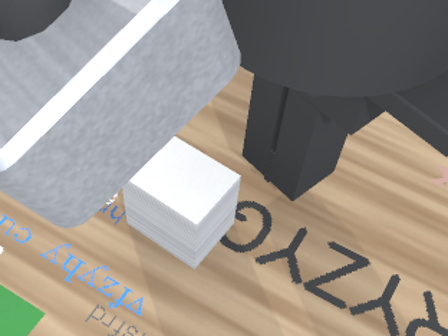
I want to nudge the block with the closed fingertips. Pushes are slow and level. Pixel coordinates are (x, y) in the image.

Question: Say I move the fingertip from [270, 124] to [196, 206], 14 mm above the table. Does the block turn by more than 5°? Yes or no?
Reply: Yes
